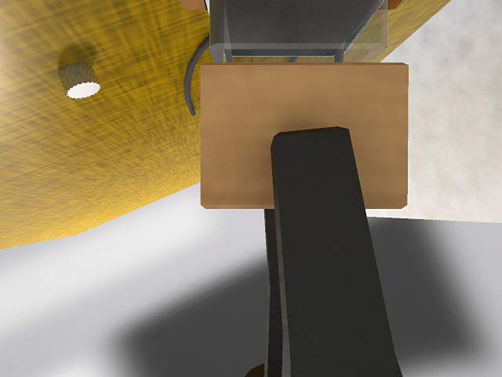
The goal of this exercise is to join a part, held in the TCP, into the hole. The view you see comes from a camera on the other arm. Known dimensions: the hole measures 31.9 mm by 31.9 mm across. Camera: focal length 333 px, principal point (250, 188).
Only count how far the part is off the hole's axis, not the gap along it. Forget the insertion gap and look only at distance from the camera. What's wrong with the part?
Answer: Too close to the camera.
